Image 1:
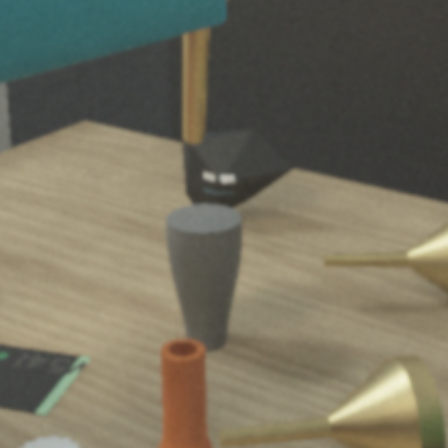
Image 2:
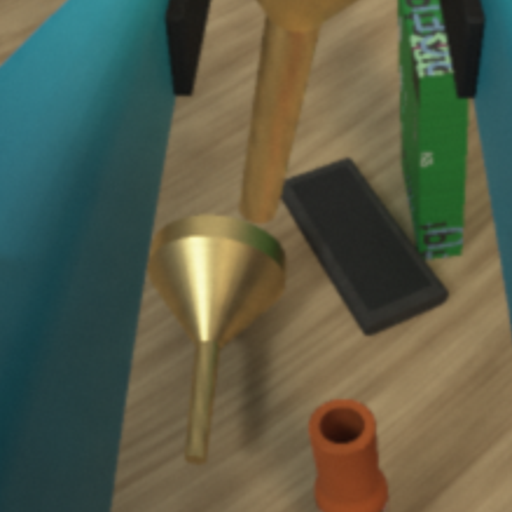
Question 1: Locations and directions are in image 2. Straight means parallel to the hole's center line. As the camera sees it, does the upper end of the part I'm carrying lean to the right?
Yes

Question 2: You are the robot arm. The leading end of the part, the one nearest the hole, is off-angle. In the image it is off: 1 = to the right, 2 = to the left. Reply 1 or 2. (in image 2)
2

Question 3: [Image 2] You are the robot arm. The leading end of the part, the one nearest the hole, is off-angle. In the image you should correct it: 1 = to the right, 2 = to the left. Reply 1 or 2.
1

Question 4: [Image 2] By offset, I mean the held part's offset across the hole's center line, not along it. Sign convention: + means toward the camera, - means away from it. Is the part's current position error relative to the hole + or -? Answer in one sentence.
The error is -.

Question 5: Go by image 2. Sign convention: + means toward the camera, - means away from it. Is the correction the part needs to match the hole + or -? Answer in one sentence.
The correction is +.

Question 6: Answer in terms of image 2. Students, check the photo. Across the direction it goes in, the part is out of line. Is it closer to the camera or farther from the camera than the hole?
Farther

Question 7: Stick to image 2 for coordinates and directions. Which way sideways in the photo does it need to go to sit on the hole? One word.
right

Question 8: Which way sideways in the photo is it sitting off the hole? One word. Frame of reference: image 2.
left
